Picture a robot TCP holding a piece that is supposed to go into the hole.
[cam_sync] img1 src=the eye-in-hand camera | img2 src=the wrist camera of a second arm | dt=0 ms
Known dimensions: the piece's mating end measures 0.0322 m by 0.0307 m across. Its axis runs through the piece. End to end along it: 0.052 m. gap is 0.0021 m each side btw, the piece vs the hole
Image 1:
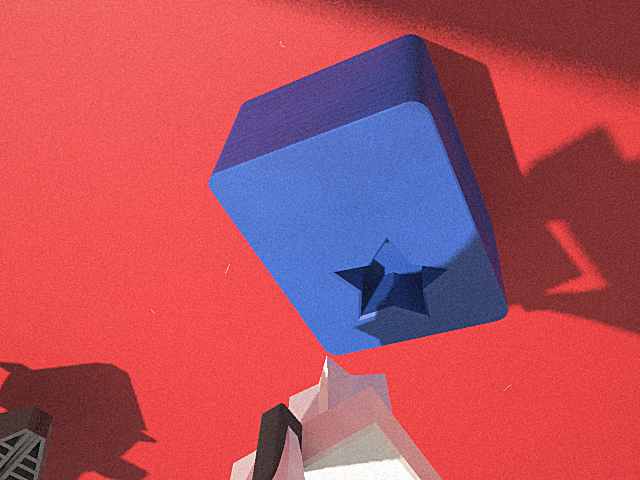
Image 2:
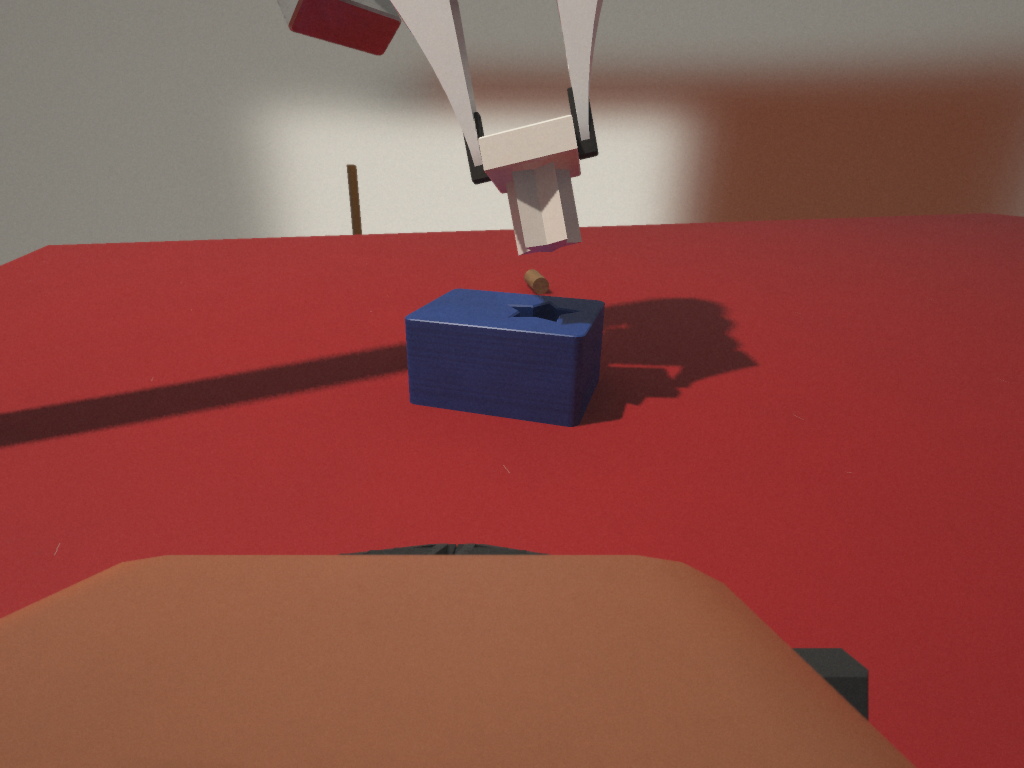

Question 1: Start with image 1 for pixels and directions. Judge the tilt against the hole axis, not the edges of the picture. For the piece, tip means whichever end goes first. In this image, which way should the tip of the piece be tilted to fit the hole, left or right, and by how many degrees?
Right, 6 degrees

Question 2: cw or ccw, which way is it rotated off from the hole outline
ccw

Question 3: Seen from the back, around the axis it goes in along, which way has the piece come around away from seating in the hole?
Counterclockwise

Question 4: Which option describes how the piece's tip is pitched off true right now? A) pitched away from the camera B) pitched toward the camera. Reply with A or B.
A

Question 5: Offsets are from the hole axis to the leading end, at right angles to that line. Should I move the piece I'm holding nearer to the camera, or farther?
I should move it nearer.

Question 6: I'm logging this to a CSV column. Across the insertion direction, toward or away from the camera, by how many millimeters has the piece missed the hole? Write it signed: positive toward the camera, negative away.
-15.5

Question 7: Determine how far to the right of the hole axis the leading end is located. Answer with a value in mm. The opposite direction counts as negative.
-14.8
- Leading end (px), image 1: (341, 398)
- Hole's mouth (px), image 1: (391, 285)
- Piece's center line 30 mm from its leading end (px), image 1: (344, 463)
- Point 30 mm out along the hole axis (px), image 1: (389, 352)
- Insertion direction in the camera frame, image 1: [0.11, -0.65, 0.75]
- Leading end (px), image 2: (549, 247)
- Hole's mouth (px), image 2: (540, 310)
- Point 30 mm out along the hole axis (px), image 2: (542, 255)
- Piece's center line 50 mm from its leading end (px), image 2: (530, 144)
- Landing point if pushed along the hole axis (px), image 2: (546, 321)
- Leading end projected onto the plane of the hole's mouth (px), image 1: (349, 312)
